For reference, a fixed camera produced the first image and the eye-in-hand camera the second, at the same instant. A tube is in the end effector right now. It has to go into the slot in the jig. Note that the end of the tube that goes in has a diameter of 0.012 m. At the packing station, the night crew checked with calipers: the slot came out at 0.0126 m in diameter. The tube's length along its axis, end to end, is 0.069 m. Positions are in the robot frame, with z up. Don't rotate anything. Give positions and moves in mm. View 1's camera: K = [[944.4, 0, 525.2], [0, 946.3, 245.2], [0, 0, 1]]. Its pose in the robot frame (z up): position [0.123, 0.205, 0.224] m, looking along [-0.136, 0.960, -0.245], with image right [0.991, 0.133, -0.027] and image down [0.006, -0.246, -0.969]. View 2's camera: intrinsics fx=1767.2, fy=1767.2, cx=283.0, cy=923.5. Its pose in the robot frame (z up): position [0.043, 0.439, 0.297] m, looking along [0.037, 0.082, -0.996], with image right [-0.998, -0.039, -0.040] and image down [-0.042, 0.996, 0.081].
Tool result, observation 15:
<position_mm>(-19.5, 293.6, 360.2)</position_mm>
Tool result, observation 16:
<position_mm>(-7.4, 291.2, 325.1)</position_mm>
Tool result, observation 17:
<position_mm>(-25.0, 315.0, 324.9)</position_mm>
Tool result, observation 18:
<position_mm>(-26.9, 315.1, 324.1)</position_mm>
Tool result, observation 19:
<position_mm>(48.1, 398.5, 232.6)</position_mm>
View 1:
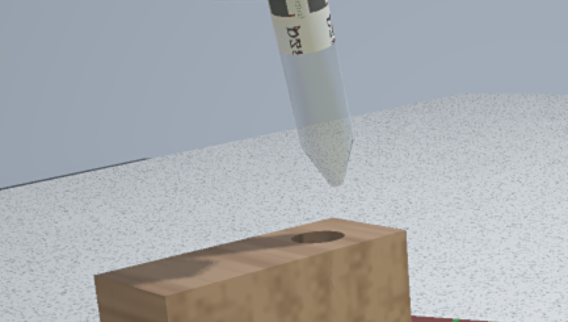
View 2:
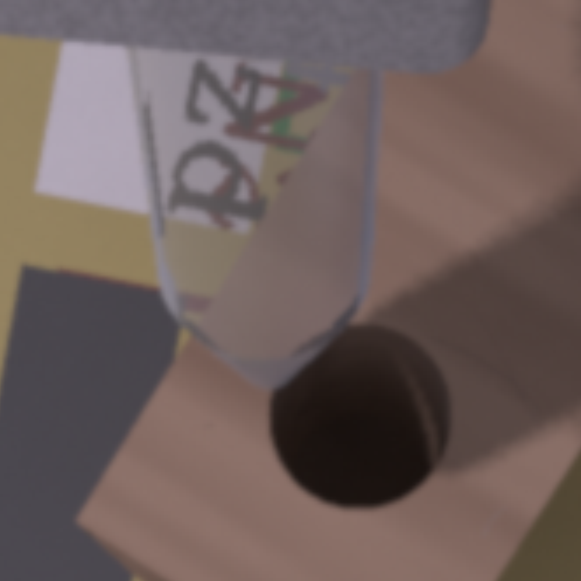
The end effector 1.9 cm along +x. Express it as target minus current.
(19.0, 0.0, 0.0)
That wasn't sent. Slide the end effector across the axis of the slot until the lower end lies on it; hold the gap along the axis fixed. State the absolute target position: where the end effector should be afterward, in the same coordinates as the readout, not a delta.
(42.4, 398.7, 232.6)
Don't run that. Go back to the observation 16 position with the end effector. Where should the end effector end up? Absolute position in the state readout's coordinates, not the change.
(-7.4, 291.2, 325.1)
